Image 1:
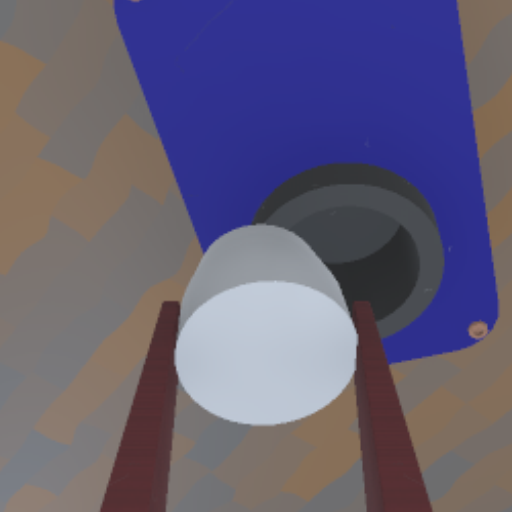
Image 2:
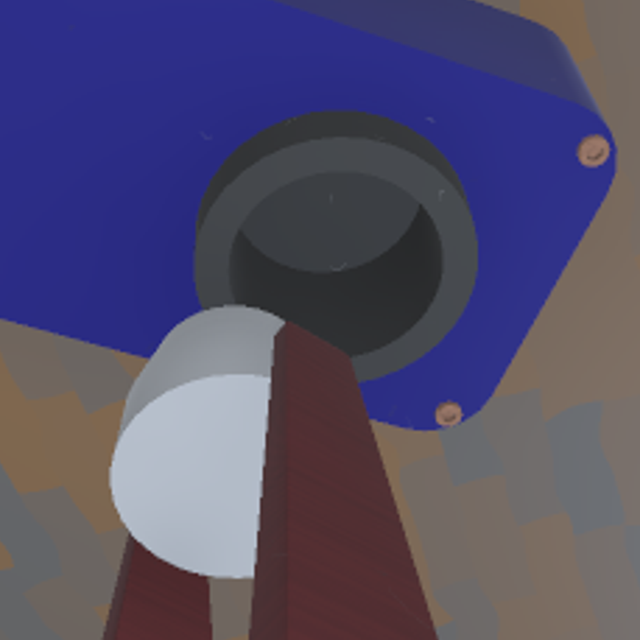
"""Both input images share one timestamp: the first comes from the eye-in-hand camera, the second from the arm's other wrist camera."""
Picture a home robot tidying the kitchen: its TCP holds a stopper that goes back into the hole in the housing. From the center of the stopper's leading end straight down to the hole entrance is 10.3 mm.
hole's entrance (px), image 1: (345, 270)
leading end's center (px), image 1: (258, 276)
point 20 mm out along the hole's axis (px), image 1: (351, 330)
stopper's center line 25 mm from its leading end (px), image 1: (267, 355)
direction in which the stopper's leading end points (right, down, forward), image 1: [-0.07, -0.62, 0.78]
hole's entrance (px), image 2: (335, 270)
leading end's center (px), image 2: (233, 378)
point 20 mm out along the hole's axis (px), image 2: (344, 347)
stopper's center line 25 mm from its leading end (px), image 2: (236, 479)
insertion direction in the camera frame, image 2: [0.00, -0.64, 0.77]
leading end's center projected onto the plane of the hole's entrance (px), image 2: (233, 338)
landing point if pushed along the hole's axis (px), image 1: (258, 247)
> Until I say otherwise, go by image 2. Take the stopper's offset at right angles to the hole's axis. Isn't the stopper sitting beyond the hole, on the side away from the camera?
Yes
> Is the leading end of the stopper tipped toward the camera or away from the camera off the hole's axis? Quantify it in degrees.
away, 4.0 degrees
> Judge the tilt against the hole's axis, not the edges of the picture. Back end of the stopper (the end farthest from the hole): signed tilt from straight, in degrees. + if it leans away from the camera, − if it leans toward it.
-4.0°
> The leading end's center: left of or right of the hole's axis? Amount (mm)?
left, 15.6 mm
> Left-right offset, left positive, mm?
15.6 mm
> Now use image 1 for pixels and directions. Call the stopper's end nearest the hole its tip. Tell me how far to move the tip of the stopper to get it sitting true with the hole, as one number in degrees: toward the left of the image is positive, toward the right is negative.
-4.1°
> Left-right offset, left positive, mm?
17.7 mm
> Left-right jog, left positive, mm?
-17.7 mm
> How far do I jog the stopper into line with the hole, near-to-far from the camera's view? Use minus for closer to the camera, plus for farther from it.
+7.1 mm
